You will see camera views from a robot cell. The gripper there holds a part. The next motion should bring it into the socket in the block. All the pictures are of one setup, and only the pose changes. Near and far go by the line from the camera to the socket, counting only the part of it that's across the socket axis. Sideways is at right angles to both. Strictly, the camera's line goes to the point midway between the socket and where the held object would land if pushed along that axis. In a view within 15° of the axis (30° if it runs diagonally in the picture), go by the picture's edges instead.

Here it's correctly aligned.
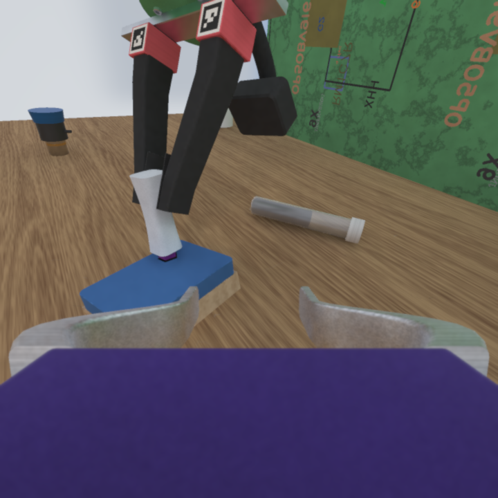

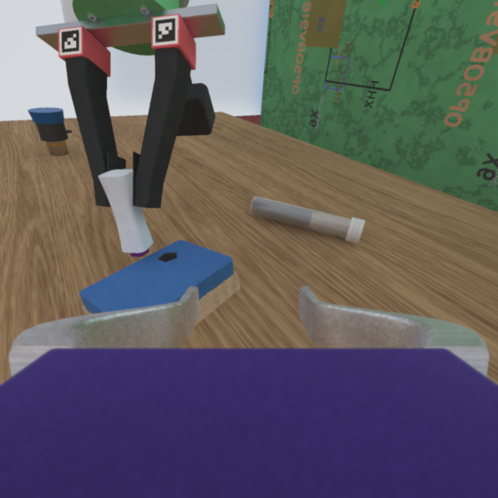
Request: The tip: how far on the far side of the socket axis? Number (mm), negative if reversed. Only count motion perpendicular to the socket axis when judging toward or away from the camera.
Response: +12.5
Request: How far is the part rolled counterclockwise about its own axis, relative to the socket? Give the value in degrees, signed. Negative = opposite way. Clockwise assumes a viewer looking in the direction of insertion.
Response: +27
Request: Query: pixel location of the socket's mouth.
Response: (168, 256)
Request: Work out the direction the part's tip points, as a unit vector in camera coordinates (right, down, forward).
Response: [0.06, 0.87, 0.49]

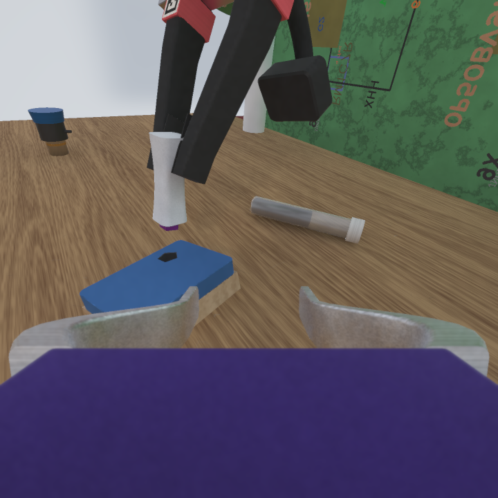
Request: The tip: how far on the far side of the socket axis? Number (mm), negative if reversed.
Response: -2.6
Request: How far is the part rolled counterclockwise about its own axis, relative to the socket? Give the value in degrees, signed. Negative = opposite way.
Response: -6
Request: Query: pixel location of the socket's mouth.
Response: (168, 256)
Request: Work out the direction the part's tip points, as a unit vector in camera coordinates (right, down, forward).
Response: [-0.13, 0.86, 0.49]

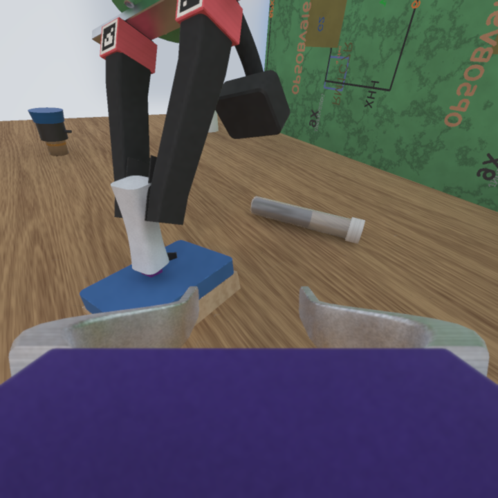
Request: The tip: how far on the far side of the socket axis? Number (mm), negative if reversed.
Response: -19.8
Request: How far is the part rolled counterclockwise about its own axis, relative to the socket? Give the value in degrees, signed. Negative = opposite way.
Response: +11
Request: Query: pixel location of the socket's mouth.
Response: (168, 256)
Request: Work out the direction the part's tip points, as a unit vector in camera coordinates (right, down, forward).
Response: [-0.01, 0.84, 0.54]
